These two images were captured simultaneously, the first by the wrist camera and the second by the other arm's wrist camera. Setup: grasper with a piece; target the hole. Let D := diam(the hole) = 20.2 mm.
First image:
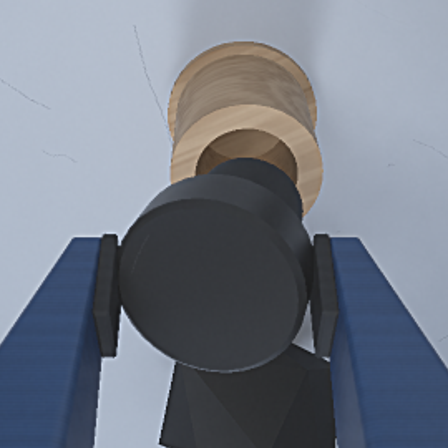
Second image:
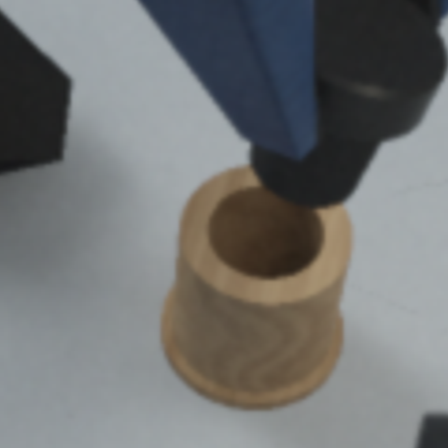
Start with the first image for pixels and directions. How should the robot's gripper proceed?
Tilt the piece's tail end 14° to the right and 6° further from the camera, pivoting on its leading end. Move the piece 0.48 cm further from the camera. Then guide it straight in.
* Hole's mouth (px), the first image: (246, 175)
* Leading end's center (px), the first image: (249, 208)
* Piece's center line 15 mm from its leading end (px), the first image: (228, 248)
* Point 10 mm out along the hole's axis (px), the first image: (248, 200)
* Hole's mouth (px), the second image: (266, 231)
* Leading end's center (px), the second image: (302, 167)
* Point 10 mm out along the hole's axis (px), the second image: (271, 195)
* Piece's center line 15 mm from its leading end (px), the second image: (334, 98)
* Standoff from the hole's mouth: 2.11 cm
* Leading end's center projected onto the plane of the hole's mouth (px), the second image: (289, 245)
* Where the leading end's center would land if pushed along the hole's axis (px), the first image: (245, 153)
